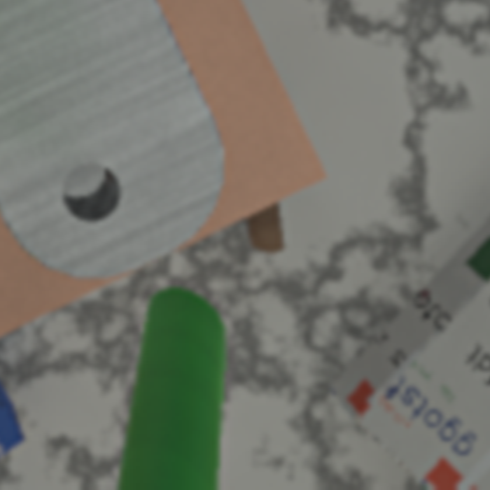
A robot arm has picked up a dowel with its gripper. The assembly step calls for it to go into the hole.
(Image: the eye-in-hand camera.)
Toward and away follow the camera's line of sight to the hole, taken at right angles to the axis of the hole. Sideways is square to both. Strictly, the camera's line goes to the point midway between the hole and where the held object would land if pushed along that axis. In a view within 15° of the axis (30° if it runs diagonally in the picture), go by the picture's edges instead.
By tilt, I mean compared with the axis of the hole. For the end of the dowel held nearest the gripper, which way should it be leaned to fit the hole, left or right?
right
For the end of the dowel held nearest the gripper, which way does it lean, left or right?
left
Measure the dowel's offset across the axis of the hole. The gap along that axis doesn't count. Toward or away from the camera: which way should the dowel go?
Away from the camera
